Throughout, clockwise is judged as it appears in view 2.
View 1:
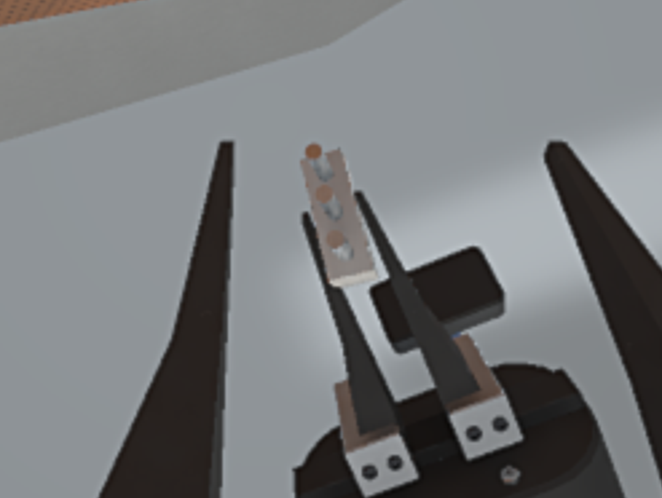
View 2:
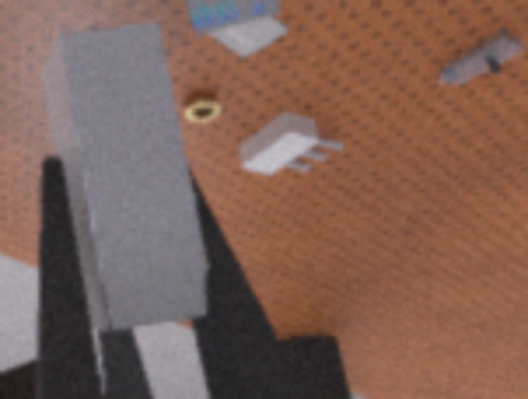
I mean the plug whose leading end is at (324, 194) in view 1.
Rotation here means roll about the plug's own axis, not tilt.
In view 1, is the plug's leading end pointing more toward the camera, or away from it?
Toward

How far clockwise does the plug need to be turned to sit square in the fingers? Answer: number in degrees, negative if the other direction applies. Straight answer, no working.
8
